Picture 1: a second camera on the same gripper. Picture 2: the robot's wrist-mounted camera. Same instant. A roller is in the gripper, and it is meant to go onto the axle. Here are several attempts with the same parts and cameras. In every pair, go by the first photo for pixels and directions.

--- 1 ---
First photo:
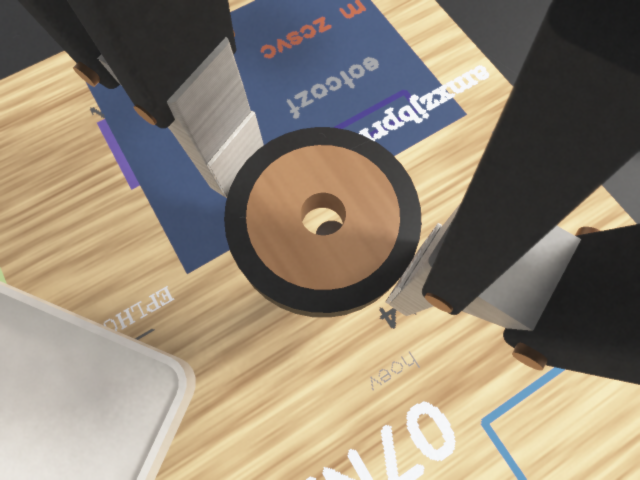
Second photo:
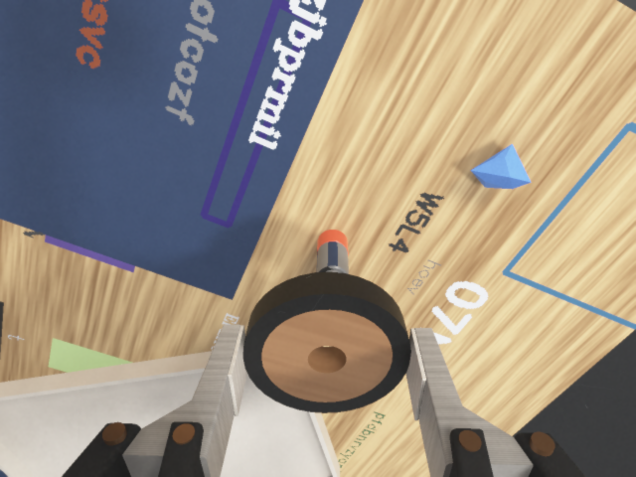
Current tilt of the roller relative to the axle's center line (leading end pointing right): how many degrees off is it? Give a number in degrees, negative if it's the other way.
-1
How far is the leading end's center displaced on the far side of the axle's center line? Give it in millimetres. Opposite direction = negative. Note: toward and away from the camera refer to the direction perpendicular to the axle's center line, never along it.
-0.3
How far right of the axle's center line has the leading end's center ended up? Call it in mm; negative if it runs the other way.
-2.6
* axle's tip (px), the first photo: (331, 235)
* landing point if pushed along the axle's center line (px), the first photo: (322, 236)
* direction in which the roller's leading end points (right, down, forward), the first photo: [-0.01, 0.29, 0.96]

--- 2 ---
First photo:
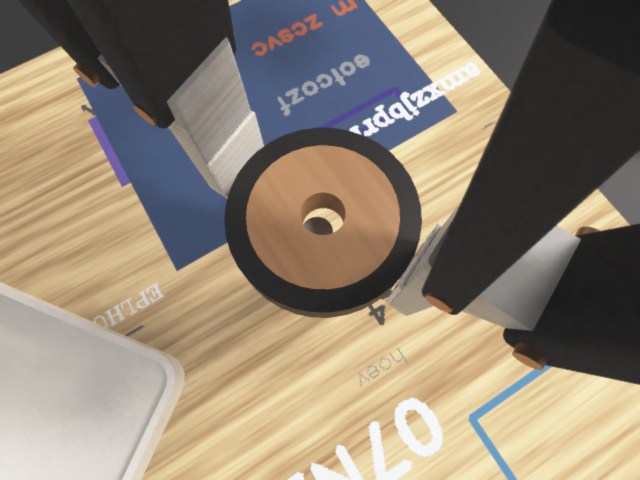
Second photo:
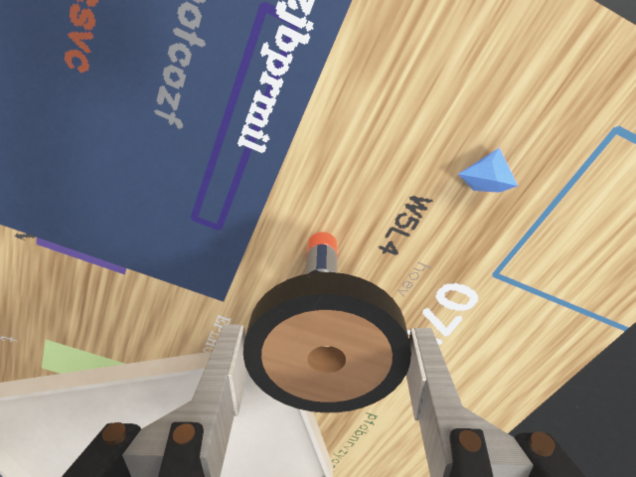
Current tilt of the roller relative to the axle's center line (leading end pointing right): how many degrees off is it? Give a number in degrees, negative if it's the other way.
0
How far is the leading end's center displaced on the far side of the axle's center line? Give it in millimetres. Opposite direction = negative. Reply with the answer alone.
-1.5
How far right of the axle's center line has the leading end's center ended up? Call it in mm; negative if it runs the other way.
1.7
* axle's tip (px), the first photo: (317, 231)
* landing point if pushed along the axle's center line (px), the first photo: (323, 236)
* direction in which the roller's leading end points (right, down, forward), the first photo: [0.01, 0.30, 0.95]

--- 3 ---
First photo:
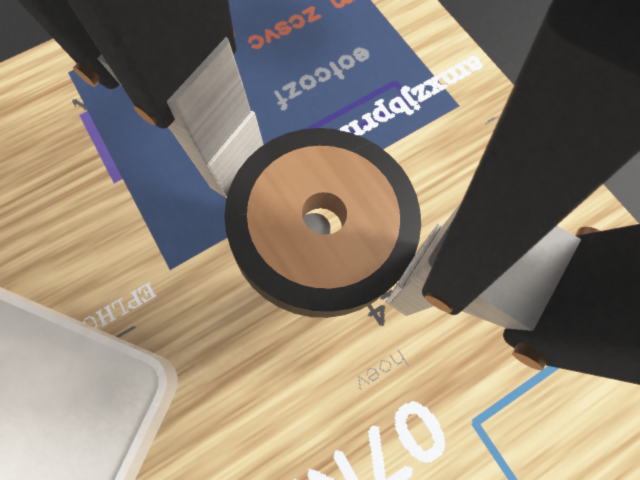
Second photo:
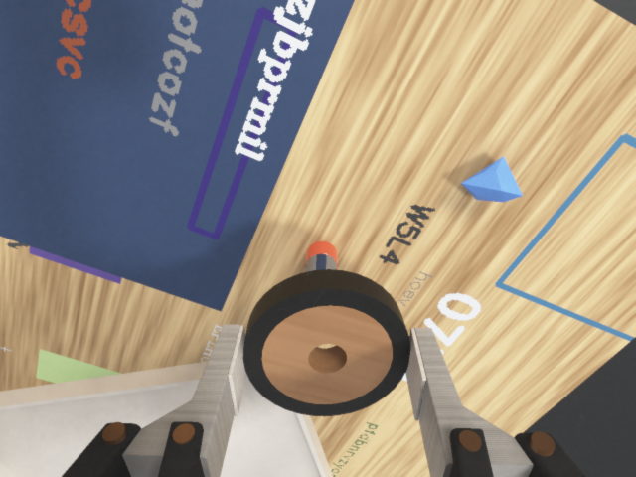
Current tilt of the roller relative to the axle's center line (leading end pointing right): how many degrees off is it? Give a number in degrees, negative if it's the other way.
-5
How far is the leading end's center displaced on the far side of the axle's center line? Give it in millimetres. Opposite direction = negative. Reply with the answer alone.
-0.7
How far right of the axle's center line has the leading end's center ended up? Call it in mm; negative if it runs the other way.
2.0
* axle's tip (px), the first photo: (313, 228)
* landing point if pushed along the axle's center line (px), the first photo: (321, 230)
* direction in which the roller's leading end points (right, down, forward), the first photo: [-0.08, 0.32, 0.94]
